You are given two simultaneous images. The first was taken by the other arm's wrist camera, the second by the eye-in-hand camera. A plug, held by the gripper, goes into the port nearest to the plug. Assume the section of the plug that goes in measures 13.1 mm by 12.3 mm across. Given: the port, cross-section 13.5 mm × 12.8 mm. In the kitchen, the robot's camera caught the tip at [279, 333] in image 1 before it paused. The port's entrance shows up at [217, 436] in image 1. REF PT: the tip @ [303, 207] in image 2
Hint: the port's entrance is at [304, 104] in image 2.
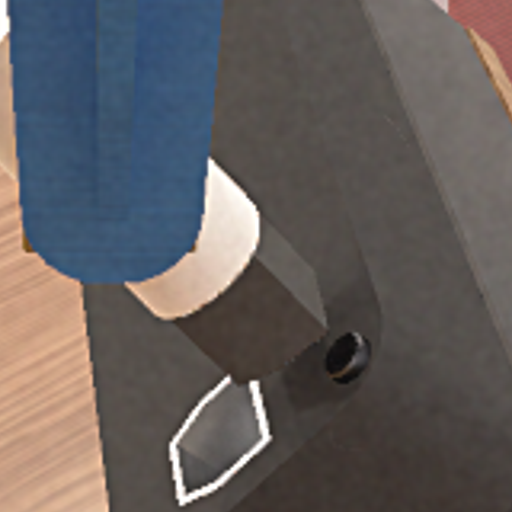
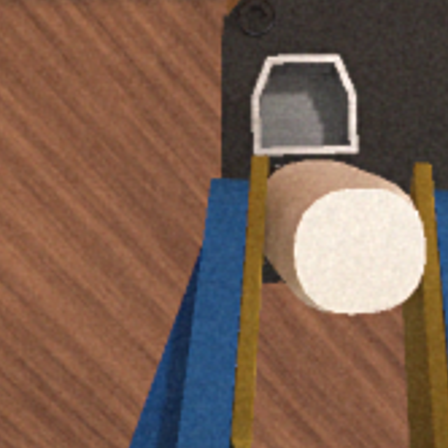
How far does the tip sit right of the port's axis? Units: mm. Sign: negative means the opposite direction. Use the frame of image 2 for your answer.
0

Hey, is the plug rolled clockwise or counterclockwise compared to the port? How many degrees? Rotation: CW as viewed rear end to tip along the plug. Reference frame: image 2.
Counterclockwise, 1.1°

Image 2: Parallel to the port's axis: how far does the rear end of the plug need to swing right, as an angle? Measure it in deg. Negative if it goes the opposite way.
-5.7

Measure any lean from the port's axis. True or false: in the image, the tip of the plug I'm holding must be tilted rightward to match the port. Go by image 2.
True
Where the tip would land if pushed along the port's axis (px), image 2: [302, 209]
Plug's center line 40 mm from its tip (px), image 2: [349, 242]

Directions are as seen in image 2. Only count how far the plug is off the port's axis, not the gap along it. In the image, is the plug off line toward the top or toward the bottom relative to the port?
Toward the bottom

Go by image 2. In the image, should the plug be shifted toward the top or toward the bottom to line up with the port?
Toward the top
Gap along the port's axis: 5 mm

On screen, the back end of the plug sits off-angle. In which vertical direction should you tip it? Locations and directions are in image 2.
Up
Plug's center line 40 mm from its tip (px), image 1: [29, 83]
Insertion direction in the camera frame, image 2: [-0.06, 0.24, 0.97]
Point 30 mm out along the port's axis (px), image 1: [12, 308]
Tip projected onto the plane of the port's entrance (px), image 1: [310, 355]

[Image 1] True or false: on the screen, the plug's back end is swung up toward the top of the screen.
True

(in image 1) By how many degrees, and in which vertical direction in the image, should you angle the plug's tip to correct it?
9.3° up
